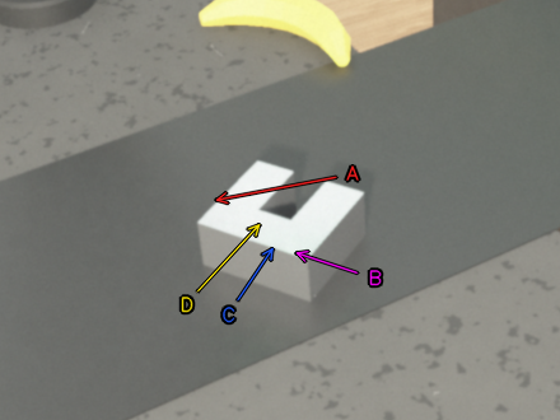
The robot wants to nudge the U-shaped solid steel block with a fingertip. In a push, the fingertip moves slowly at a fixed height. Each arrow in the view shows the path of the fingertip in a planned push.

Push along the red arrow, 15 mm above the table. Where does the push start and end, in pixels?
From (336, 177) to (216, 199)

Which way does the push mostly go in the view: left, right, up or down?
left

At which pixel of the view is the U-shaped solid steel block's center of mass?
(280, 231)

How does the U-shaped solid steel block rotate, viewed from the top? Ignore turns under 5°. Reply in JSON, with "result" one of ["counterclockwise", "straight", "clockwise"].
{"result": "counterclockwise"}
